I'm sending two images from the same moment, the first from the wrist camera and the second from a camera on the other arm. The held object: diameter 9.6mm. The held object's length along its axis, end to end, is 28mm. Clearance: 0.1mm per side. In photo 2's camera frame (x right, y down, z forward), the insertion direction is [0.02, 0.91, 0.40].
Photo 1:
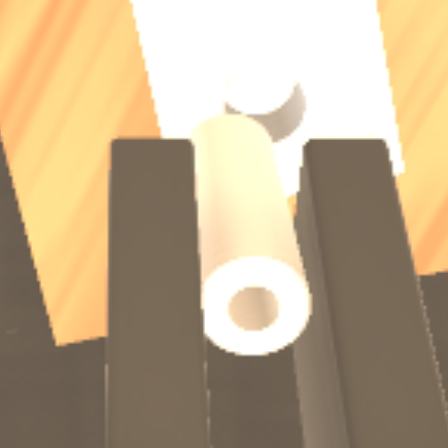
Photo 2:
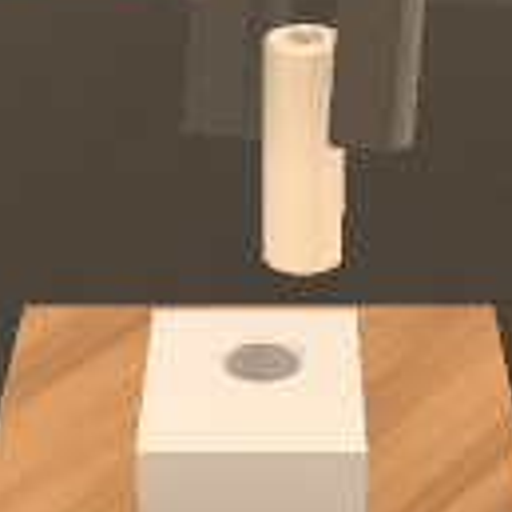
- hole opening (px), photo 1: (265, 109)
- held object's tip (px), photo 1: (228, 155)
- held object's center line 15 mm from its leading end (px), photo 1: (240, 227)
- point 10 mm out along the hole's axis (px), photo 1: (275, 142)
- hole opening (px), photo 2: (261, 356)
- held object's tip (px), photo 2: (302, 256)
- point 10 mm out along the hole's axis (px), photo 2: (260, 288)
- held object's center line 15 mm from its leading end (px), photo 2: (303, 143)
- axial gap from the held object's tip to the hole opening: 15.8 mm
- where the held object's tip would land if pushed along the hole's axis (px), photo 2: (302, 365)
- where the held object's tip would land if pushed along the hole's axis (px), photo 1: (218, 100)

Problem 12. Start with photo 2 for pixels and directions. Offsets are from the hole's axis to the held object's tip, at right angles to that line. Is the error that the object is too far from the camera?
No

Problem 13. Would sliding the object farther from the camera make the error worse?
No

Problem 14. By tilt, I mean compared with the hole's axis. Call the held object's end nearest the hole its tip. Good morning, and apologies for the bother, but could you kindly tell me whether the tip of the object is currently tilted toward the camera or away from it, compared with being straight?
Toward
